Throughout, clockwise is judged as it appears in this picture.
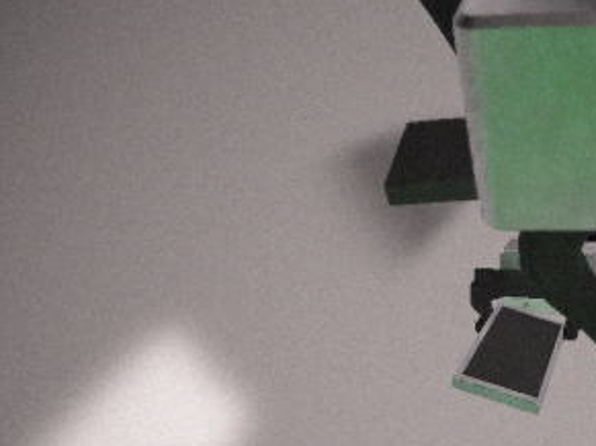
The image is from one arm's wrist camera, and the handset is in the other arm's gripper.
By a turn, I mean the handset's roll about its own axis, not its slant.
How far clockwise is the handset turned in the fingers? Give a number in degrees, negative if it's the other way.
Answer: 15
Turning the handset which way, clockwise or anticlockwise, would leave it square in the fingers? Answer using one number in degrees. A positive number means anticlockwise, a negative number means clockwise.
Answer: 15
